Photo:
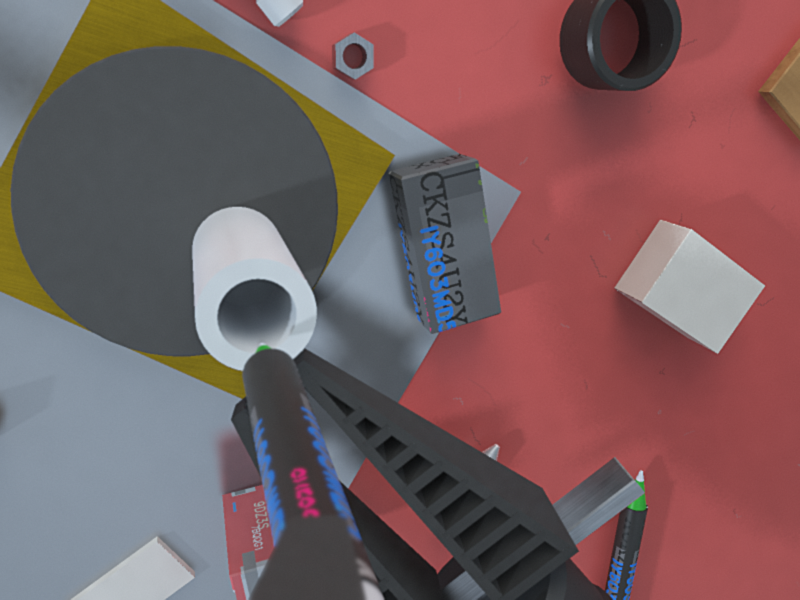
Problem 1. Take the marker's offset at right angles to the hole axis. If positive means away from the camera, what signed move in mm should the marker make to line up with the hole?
-7 mm
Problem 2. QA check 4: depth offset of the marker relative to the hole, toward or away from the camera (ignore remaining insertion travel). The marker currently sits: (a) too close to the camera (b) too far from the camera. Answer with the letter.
b
